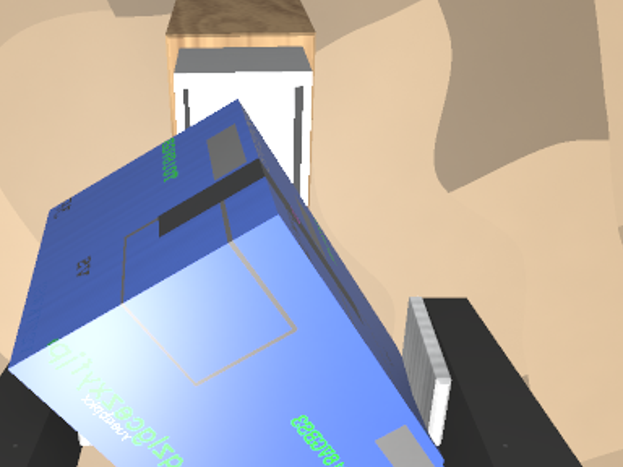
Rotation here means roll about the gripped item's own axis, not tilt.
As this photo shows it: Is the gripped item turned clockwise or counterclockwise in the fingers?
Counterclockwise
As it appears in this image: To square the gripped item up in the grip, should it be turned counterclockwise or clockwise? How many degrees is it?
Clockwise, 29.4 degrees
